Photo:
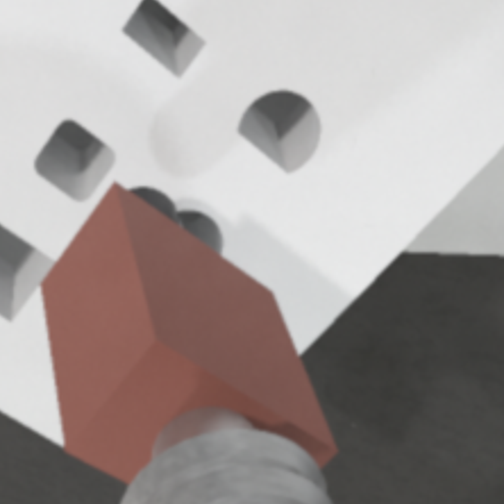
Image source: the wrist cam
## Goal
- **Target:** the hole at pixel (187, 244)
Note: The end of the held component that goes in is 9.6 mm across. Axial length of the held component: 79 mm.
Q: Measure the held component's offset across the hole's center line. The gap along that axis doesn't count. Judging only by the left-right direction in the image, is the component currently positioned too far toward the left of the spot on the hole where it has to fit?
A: Yes
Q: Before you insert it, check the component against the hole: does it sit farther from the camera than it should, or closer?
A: Closer
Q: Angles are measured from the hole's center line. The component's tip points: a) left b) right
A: a
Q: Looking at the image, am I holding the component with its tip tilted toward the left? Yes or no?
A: Yes
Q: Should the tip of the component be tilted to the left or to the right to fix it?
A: The tip should be tilted to the right.
